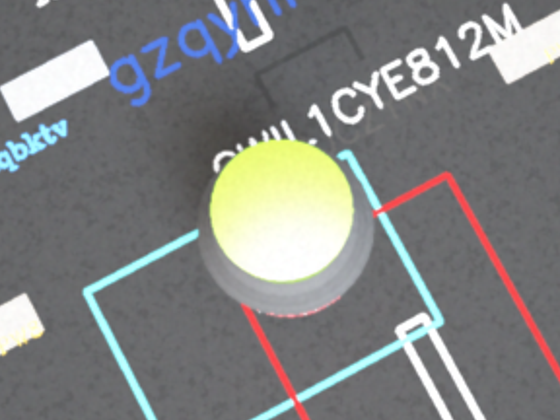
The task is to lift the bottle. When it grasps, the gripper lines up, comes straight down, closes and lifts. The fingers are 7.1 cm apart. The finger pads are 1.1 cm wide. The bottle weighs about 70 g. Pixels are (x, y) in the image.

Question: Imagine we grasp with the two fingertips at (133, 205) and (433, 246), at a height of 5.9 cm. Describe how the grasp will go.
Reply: It's held firmly, and lifts cleanly.
